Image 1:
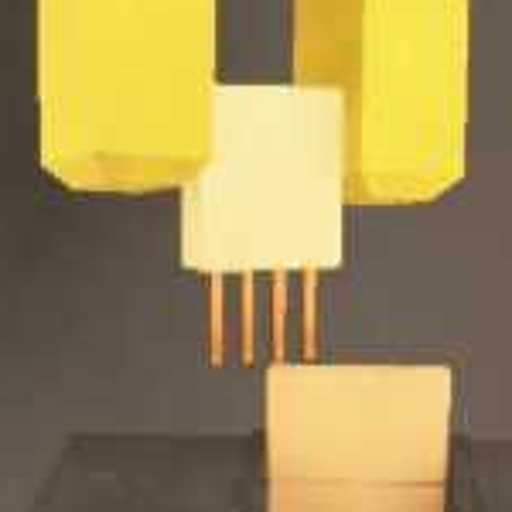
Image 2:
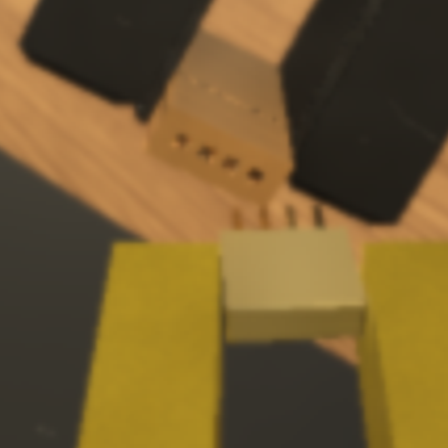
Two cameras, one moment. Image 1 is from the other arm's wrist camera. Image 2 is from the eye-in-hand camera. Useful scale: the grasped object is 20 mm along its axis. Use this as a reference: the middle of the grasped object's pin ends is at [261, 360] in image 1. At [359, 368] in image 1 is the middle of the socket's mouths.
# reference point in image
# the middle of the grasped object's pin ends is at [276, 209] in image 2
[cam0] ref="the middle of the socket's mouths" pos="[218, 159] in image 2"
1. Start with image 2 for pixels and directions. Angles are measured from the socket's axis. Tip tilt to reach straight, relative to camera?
3° toward the camera.

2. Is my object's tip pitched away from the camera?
Yes.

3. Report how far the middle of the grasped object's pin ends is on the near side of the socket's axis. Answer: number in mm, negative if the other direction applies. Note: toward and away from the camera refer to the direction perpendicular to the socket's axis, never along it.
-5.7

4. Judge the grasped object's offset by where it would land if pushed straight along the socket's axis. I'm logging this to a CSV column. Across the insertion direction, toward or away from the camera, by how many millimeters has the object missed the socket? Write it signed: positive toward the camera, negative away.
-5.7

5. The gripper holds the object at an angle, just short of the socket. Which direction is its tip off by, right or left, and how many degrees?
Left, 2 degrees

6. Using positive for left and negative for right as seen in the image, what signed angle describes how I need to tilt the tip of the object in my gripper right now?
-2°

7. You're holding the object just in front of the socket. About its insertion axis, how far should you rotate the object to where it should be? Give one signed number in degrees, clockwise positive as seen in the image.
+29°

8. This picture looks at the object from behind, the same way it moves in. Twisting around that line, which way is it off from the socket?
Counterclockwise.

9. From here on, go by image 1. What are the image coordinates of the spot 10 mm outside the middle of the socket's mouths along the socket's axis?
[362, 229]

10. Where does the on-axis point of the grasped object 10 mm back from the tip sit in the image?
[262, 224]

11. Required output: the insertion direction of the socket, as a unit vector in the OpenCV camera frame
[-0.01, 0.98, 0.22]

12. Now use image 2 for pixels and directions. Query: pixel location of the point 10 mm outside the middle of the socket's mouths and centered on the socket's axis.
[219, 214]

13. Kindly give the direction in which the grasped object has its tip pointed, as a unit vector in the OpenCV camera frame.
[-0.06, -0.31, 0.95]

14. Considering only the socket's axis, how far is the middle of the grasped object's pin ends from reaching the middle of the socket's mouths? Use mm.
0.3 mm

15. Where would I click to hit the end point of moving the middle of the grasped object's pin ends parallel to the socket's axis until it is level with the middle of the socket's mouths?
[275, 208]

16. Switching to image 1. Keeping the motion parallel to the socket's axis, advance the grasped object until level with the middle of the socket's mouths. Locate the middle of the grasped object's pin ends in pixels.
[261, 364]
